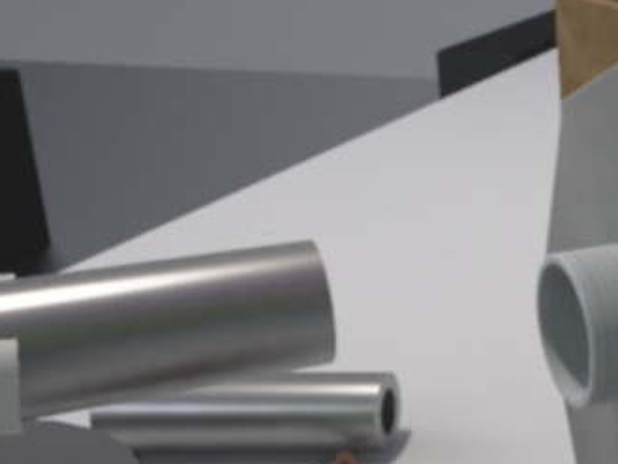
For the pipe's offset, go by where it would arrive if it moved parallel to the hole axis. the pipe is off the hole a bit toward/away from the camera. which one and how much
away, 5.6 mm
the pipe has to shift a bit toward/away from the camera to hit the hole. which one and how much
toward, 5.6 mm
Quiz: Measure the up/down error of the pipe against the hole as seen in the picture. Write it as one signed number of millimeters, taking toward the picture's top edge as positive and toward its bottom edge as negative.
+14.3 mm
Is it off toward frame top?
Yes
